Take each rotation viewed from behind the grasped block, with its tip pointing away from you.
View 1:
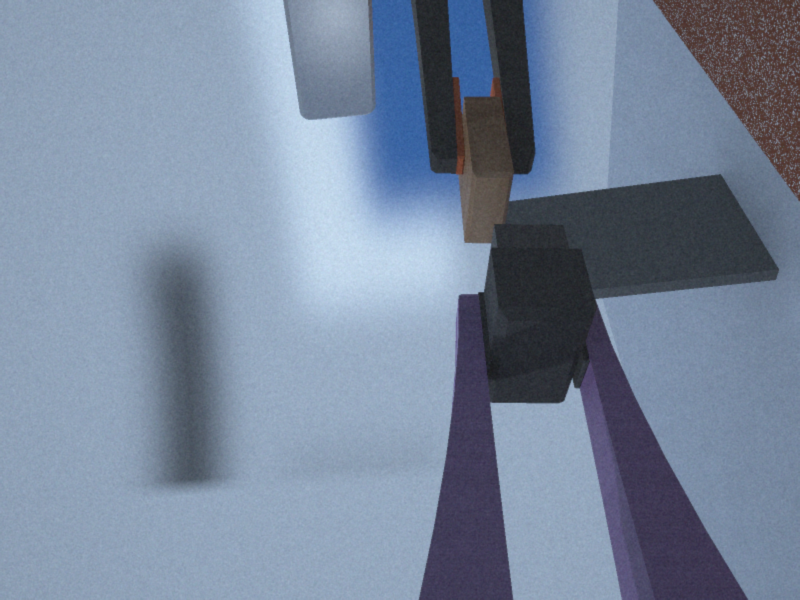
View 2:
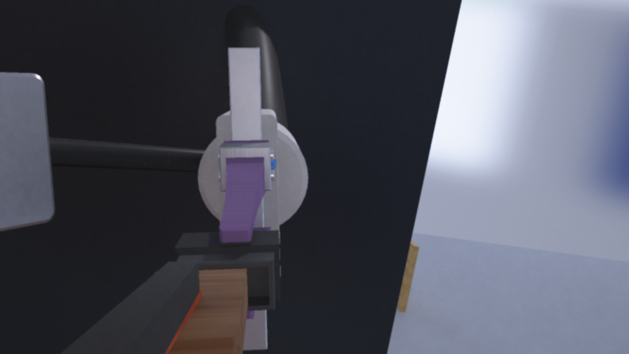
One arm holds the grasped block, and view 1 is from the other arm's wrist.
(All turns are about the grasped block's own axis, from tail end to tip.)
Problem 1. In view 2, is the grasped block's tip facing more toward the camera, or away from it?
away
